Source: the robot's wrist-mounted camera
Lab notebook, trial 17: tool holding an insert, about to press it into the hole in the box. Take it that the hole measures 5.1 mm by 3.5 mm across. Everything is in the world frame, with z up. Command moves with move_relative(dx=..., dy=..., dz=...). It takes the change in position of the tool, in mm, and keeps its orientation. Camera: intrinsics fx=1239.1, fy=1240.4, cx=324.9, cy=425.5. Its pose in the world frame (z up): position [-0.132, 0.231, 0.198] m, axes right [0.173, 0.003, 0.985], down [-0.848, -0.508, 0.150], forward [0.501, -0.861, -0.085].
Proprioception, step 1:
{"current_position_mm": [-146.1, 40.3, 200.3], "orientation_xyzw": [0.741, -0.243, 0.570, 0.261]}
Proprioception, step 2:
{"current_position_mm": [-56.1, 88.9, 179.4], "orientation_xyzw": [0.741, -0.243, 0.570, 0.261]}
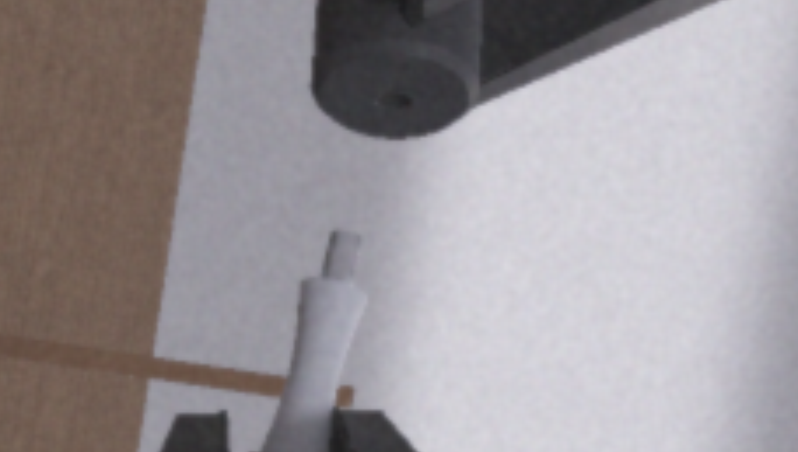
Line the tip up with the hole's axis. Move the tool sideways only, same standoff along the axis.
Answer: move_relative(dx=1.7, dy=-5.0, dz=5.4)

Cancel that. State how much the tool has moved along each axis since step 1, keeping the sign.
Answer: [90.0, 48.6, -20.9]
